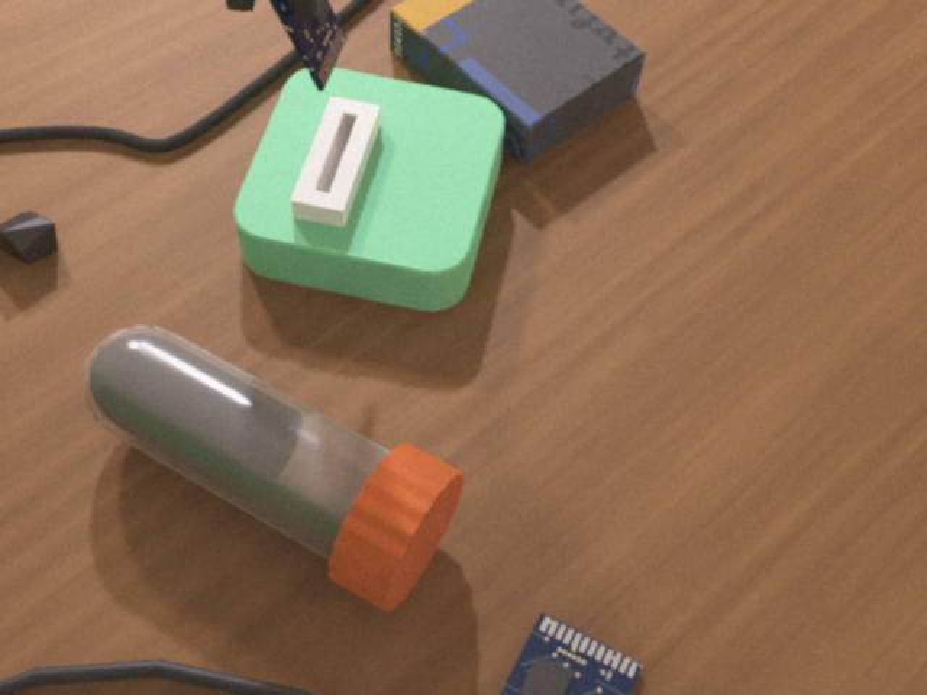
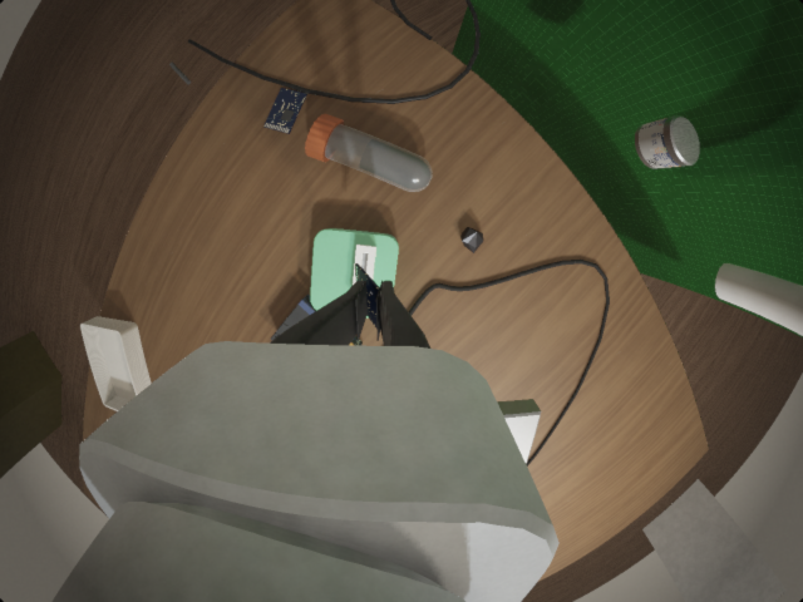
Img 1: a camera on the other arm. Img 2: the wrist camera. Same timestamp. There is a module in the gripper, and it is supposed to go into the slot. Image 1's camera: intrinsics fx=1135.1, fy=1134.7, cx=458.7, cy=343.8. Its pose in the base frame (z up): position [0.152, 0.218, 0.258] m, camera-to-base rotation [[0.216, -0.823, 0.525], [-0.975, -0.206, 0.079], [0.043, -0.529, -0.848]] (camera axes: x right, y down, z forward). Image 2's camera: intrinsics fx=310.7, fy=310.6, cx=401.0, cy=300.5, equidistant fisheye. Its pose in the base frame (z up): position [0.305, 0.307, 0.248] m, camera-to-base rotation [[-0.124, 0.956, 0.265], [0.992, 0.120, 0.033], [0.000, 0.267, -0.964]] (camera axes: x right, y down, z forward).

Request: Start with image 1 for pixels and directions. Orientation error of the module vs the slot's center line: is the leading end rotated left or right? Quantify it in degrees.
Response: right, 23 degrees
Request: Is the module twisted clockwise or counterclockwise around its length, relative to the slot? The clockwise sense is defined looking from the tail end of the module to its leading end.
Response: counterclockwise
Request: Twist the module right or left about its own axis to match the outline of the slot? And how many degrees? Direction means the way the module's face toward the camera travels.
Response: left, 7 degrees
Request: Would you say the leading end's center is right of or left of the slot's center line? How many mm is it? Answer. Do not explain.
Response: right, 0.8 mm
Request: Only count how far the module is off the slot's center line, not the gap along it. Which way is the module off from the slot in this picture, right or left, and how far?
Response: Right, 0.8 mm
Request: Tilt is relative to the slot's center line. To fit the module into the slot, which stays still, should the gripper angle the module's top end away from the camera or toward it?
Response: Angle the top end 21 degrees toward the camera.
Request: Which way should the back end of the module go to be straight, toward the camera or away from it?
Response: Toward the camera, by 21°.
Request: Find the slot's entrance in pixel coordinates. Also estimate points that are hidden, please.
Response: (336, 151)
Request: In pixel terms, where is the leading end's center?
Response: (333, 64)
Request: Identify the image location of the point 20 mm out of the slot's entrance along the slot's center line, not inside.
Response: (332, 98)
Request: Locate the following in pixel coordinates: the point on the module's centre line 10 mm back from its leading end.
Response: (314, 28)
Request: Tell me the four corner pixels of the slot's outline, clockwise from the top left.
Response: (343, 113), (357, 115), (329, 192), (315, 189)
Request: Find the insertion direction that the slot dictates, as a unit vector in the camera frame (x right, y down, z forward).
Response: [-0.04, 0.53, 0.85]
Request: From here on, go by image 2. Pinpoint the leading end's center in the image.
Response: (356, 281)
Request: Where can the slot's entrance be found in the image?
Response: (363, 272)
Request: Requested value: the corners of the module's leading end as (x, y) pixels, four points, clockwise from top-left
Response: (355, 263), (357, 262), (357, 299), (355, 299)
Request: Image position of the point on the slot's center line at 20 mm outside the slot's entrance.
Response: (359, 277)
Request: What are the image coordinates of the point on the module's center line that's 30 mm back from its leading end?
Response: (374, 304)
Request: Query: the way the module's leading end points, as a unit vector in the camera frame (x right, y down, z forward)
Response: [-0.45, -0.47, 0.76]
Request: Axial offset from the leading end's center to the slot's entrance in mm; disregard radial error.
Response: 31.4 mm
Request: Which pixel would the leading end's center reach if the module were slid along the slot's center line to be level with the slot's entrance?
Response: (362, 272)
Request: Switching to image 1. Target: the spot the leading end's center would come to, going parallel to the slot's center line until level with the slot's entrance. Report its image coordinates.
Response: (339, 150)
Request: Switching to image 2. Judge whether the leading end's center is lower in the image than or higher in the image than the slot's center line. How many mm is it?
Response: lower, 0.5 mm
